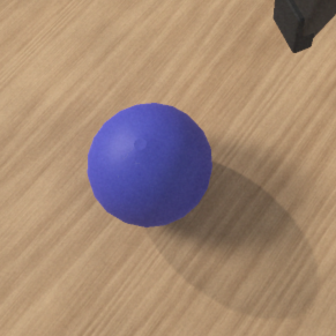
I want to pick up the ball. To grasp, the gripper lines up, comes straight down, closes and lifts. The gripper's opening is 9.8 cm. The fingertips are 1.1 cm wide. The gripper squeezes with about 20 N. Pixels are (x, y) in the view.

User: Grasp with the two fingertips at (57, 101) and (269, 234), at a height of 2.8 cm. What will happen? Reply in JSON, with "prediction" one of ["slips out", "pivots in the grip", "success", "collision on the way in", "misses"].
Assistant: {"prediction": "success"}
